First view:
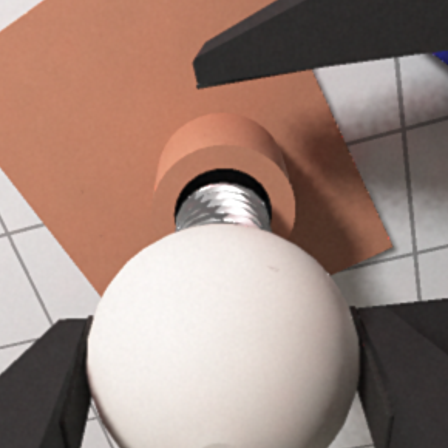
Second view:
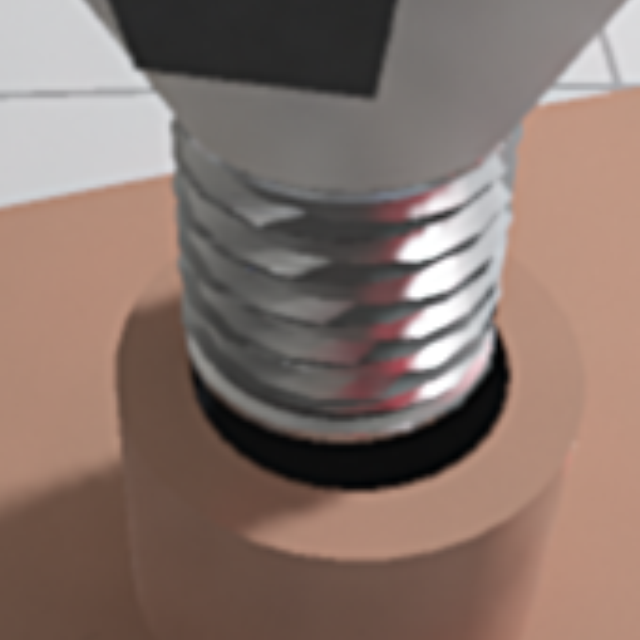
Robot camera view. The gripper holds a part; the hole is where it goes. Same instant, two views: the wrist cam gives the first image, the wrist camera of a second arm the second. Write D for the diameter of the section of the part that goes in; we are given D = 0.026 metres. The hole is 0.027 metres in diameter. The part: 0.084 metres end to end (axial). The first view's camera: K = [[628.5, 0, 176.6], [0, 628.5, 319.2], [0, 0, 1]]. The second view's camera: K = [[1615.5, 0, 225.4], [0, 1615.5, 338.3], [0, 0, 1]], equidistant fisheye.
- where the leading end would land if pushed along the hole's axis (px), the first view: (222, 219)
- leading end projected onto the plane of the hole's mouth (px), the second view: (336, 360)
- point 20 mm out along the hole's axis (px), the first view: (224, 249)
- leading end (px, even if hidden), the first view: (222, 225)
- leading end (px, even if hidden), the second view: (338, 330)
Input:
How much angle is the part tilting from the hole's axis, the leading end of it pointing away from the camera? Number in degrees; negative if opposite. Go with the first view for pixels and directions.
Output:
-1
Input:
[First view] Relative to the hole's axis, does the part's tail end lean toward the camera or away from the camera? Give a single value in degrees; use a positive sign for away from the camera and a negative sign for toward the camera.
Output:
1
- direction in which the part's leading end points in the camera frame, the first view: [0.06, -0.58, 0.81]
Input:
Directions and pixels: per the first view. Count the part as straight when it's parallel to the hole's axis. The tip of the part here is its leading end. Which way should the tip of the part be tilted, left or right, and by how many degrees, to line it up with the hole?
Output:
Left, 2 degrees
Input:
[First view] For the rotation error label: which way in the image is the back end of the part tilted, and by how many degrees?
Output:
Left, 2°
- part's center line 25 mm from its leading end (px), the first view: (222, 273)
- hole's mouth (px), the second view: (351, 363)
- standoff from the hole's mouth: 4 mm
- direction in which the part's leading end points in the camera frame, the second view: [0.02, 0.70, 0.72]
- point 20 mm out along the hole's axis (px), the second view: (363, 186)
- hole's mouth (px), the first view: (222, 215)
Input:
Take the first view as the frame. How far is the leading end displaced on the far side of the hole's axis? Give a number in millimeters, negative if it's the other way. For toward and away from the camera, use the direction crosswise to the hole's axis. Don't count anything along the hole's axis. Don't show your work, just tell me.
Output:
1
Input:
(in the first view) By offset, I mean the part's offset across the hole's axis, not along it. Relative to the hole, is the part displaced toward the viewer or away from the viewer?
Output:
Away from the viewer
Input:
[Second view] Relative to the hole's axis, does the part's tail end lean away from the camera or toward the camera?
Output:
away
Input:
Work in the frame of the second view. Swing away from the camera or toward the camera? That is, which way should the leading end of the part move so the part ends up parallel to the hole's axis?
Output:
away
